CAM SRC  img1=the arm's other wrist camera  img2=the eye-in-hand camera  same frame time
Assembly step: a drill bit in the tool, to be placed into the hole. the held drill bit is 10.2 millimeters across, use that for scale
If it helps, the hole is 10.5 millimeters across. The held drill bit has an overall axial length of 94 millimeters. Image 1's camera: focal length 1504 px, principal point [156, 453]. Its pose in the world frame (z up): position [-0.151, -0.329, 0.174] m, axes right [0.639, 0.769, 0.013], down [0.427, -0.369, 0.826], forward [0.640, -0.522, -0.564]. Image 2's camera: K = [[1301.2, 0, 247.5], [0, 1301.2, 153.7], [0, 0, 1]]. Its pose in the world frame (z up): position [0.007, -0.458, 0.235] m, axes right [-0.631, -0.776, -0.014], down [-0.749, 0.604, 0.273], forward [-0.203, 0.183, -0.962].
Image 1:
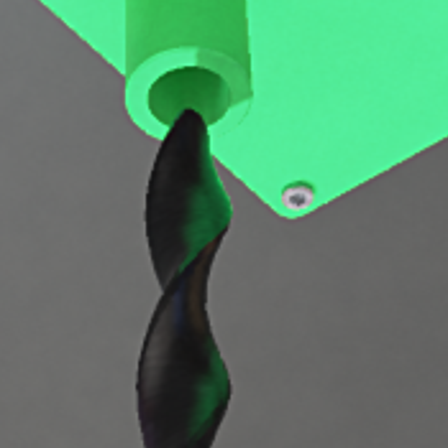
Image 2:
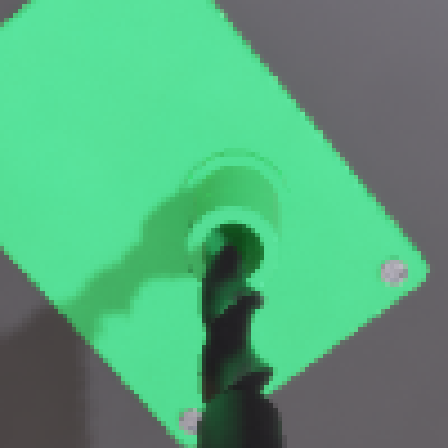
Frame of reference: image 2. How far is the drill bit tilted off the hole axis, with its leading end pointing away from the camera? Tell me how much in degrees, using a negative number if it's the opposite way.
+1

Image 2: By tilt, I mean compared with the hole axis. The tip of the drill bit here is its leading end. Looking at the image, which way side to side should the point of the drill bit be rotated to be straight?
Right

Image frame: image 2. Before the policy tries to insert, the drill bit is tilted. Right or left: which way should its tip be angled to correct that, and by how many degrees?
Right, 3 degrees
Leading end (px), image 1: [190, 139]
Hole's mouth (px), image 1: [189, 99]
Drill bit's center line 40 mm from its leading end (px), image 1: [183, 406]
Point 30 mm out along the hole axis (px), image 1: [196, 282]
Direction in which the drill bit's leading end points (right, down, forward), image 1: [0.03, -0.83, 0.56]
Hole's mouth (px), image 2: [232, 252]
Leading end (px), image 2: [231, 273]
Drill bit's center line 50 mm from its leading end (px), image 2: [239, 416]
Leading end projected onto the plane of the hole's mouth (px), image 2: [232, 256]
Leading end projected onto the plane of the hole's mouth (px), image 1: [189, 95]

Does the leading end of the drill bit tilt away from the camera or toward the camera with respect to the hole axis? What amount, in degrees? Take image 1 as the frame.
0°
